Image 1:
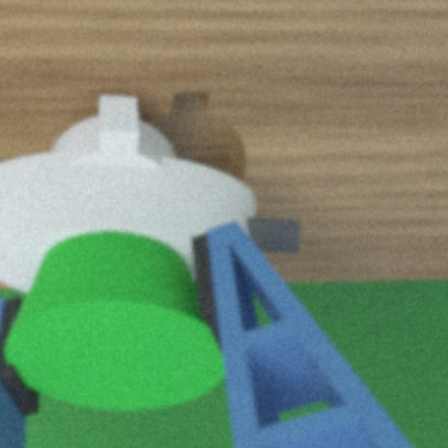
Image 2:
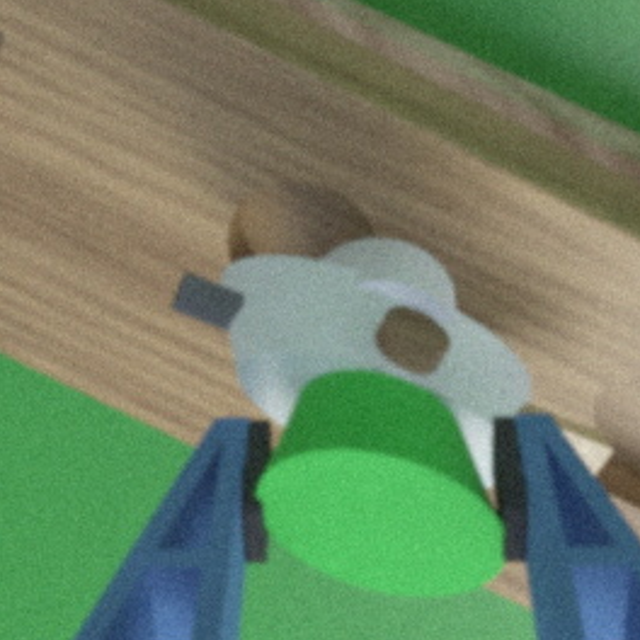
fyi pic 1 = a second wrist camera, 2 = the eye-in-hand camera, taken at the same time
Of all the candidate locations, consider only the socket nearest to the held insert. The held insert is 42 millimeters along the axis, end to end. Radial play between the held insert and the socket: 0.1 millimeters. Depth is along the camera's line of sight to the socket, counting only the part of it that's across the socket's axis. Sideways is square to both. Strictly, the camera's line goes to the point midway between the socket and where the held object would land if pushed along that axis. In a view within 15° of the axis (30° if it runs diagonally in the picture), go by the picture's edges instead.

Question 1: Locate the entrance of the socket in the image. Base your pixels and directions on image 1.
[182, 168]

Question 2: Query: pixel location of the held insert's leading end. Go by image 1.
[111, 168]

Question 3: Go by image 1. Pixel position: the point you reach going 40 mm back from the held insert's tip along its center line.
[116, 348]

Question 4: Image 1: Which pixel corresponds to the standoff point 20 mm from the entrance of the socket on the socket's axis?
[213, 240]

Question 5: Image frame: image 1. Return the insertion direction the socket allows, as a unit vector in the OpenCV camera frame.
[-0.07, -0.47, 0.88]

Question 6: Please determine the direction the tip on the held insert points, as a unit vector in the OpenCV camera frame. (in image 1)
[0.07, -0.51, 0.86]

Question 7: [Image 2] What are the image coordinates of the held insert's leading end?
[377, 301]

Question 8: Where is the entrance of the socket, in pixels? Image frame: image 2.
[302, 250]

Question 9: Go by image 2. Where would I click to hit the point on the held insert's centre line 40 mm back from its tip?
[382, 515]

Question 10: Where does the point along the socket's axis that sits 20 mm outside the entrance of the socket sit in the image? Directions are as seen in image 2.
[271, 336]

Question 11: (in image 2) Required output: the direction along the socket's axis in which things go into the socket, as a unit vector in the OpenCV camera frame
[0.21, -0.49, 0.84]

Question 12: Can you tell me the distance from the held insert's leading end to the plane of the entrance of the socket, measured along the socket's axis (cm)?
0.14 cm

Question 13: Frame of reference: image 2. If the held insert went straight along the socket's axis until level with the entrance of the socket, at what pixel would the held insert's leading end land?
[378, 295]

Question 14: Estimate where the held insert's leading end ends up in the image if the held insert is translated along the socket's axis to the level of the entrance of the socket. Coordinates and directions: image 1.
[110, 163]

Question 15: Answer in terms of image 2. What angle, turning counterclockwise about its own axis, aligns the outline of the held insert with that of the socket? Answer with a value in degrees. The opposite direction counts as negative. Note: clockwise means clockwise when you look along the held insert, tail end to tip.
0

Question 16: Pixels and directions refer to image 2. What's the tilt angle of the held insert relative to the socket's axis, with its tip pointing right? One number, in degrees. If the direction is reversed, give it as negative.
-8

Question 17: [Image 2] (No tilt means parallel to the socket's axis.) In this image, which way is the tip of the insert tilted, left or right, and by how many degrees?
Left, 8 degrees

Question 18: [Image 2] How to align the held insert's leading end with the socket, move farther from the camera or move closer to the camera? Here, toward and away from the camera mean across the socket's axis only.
Closer

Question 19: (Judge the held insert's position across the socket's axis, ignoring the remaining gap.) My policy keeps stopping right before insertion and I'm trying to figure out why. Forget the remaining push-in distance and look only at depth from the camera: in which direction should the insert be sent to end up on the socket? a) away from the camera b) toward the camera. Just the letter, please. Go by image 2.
b

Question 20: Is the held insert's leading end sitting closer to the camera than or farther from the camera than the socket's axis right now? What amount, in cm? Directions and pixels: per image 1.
Closer, 0.52 cm

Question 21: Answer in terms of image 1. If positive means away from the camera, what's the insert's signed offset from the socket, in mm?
-5.2 mm
